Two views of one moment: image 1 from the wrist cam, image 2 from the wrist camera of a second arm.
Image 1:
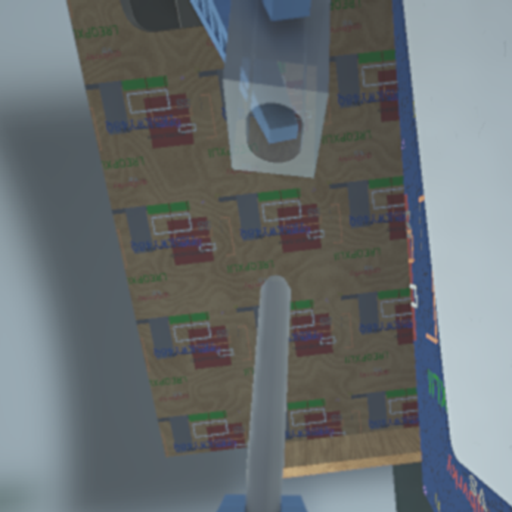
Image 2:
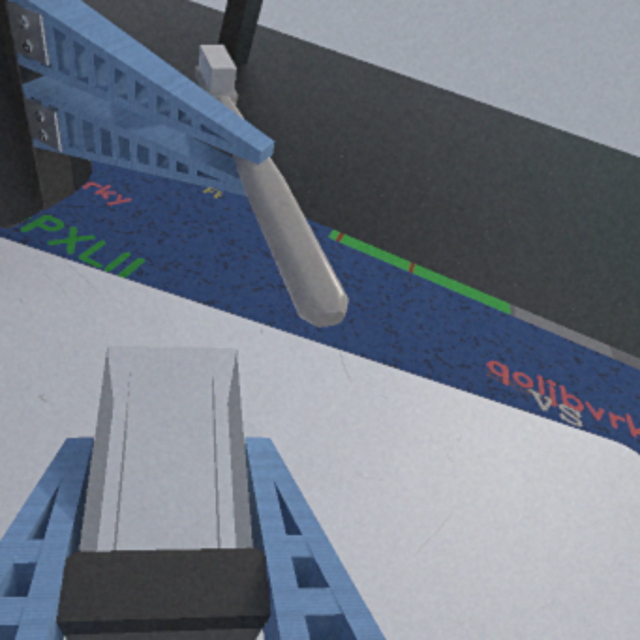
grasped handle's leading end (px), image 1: (276, 283)
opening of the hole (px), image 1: (274, 135)
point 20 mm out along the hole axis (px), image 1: (270, 215)
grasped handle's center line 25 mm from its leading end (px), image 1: (271, 360)
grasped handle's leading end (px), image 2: (329, 319)
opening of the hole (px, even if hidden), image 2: (171, 376)
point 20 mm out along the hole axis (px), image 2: (173, 303)
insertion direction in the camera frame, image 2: [0.05, 0.71, -0.70]
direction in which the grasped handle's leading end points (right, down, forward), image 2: [0.23, 0.71, -0.66]
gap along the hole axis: 18.1 mm
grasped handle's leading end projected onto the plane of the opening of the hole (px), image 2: (345, 384)
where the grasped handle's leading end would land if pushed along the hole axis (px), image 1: (279, 228)

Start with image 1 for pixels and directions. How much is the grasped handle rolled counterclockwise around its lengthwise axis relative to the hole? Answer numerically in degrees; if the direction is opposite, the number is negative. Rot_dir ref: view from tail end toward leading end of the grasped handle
0.7

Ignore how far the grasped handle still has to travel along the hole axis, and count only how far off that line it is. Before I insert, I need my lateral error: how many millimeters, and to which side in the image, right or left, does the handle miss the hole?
2.4 mm, right

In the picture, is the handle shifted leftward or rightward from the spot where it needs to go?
It's shifted rightward.

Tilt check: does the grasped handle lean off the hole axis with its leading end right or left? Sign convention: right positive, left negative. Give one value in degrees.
0.4

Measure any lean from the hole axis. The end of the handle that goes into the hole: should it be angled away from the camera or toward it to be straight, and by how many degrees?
Toward the camera, 11.0°

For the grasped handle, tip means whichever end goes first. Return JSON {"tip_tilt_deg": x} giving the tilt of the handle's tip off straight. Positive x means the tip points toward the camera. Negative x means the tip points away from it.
{"tip_tilt_deg": -11.0}

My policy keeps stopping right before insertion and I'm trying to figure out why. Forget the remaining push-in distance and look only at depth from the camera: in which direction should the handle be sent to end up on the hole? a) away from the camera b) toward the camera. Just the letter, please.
b

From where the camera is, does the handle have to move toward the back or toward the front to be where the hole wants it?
front

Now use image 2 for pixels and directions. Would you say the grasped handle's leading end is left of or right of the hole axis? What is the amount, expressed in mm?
35.6 mm right

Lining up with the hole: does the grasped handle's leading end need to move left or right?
left

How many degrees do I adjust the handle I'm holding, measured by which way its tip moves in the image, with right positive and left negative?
-10.7°
